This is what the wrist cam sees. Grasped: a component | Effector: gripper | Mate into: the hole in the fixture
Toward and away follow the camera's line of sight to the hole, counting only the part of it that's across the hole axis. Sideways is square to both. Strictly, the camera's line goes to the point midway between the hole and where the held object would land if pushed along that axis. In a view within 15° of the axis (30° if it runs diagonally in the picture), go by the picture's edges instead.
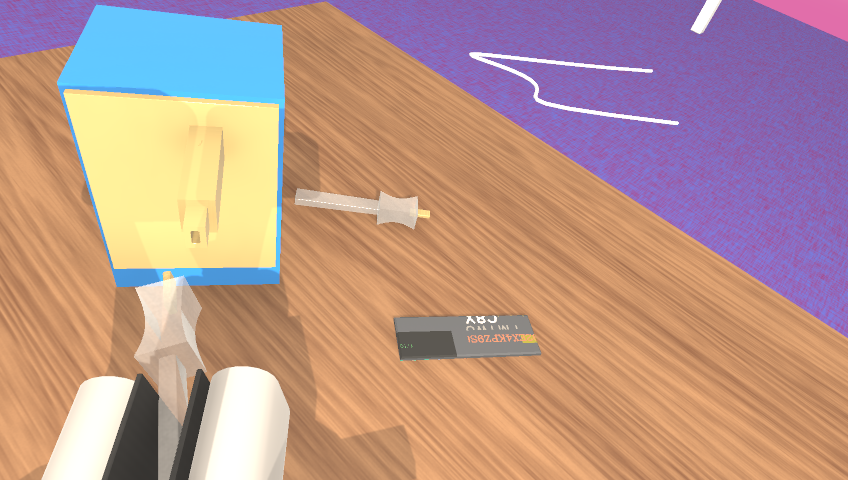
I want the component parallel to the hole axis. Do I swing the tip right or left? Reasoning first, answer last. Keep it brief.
Tip at (169, 276)
30 mm back along its center line: (172, 384)
If it were straight, that would be at (151, 387)
The difference has a component of 21.1 px right
At about 5.33 px/mm, that's 21.1 / 5.33 = 4.0 mm
Its back end leans asin(4.0 / 30) = 8° that way, so its tip points left
Final answer: Right

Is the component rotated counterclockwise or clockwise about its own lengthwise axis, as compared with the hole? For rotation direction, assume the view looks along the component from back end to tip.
Counterclockwise

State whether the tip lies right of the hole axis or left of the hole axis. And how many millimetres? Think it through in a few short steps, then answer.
Tip at (169, 276), hole at (195, 237)
Gap along the axis ≈ 10.8 mm
Pushed straight in, it lands at (174, 244)
Its miss has a component of 19.6 px left
Scale that way ≈ 4.27 px/mm
Offset = 19.6 / 4.27 = 4.6 mm
Final answer: 4.6 mm left

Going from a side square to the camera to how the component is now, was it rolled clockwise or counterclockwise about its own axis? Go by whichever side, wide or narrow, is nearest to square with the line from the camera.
Counterclockwise

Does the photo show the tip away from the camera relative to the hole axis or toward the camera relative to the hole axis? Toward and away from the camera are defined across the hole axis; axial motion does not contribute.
Away

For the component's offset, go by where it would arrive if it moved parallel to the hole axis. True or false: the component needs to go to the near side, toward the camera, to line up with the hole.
True

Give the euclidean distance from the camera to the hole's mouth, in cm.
15.0 cm

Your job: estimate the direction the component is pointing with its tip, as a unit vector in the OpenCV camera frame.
[-0.32, -0.70, 0.63]

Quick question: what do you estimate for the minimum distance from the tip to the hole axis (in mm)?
5.8

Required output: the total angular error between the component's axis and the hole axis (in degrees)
8
